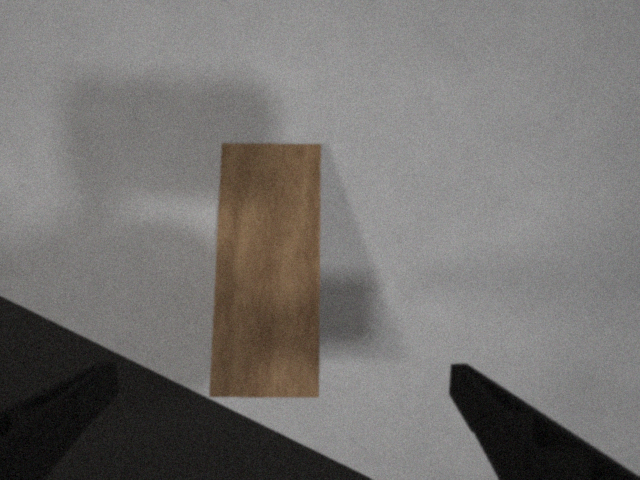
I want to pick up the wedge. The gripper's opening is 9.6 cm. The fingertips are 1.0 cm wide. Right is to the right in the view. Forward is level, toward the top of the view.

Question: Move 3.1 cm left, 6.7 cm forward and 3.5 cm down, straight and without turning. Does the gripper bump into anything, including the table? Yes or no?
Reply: No

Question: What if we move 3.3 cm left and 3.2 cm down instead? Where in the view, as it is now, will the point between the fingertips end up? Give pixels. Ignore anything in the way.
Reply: (201, 335)

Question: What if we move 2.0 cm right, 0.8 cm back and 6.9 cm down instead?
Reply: (340, 319)

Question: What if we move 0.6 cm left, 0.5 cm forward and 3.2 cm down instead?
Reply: (276, 322)
